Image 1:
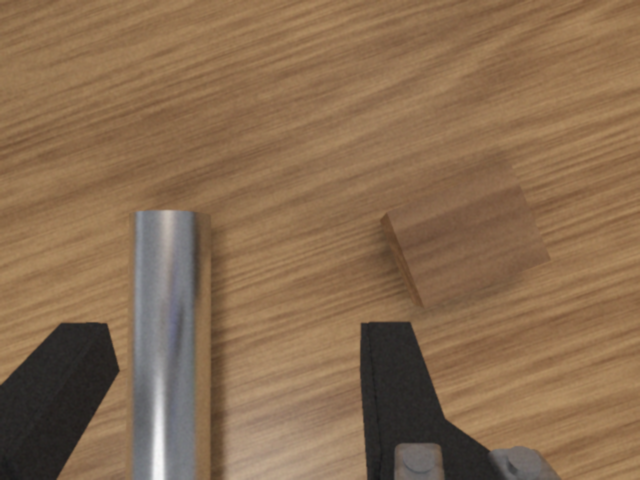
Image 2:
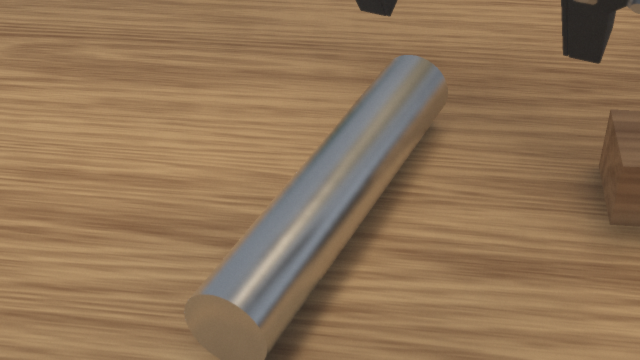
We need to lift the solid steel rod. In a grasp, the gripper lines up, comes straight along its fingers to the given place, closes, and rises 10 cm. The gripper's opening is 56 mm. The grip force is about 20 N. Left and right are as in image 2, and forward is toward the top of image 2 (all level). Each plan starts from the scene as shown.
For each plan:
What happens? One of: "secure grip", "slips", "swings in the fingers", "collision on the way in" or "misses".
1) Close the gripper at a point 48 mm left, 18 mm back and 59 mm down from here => secure grip
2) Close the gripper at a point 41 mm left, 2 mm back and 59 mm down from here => secure grip
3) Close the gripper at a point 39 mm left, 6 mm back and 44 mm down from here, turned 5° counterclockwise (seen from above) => slips
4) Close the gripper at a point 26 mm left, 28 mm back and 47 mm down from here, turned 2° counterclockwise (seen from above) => collision on the way in
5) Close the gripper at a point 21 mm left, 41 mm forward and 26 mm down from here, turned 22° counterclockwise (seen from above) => misses
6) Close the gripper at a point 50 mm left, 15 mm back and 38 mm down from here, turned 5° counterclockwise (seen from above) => misses
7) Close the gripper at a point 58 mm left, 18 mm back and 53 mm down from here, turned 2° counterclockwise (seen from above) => secure grip
